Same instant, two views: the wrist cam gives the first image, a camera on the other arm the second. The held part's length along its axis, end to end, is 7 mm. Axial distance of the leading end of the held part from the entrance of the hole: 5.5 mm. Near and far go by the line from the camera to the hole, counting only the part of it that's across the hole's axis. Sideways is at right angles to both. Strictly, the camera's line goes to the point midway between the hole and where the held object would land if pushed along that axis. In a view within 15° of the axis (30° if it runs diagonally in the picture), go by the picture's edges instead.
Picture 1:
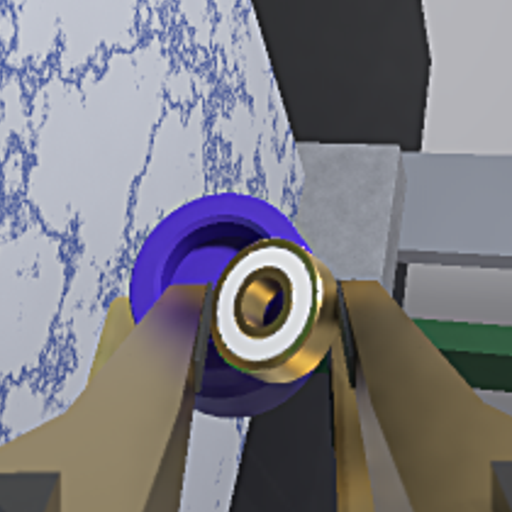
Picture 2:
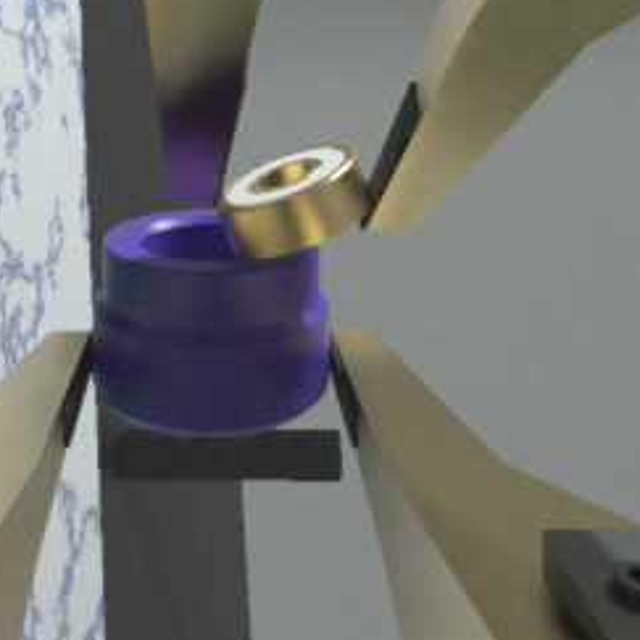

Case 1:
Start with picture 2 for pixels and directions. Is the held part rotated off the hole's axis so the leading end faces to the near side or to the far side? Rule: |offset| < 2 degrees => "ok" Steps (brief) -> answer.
If it were straight, the held part would be seen about 75° from end-on
It's seen about 71° from end-on
Its rear end leans 75 - 71 = 4° to the near side, so its leading end points to the far side
Final answer: far side

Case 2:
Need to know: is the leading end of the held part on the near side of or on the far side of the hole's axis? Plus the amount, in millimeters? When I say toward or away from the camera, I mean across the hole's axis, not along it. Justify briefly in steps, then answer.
Picture 2: leading end at (301,220), hole at (210,236)
Picture 1: leading end at (284,314), hole at (217,275)
Let g be the gap along the axis, d the offset away from picture 2's camera, and s the offset to the right in picture 2
s ≈ 14.1 mm
In picture 2 it looks 2.3 mm out along the axis: 0.96 g + 0.28 d - 0.01 s = 2.3
In picture 1 it looks -11.4 mm out along the axis: 0.45 g + 0.78 d - 0.44 s = -11.4
Solving: g = 5.4 mm, d = -9.8 mm
Final answer: near side, 9.8 mm

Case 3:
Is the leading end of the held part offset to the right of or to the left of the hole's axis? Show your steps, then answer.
Leading end at (301,220), hole at (210,236)
Gap along the axis ≈ 5.5 mm
Pushed straight in, it lands at (301,257)
Its miss has a component of 90.6 px right
Scale that way ≈ 6.43 px/mm
Offset = 90.6 / 6.43 = 14.1 mm
Final answer: right

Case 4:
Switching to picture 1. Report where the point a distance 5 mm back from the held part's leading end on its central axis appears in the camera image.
(269,306)

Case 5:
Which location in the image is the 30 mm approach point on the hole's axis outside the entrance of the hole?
(181,200)

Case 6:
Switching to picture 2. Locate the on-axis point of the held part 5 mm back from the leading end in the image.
(289,190)

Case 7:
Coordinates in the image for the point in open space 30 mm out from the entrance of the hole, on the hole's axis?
(210,50)

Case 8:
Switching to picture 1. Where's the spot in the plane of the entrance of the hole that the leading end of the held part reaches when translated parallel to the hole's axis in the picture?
(288,326)
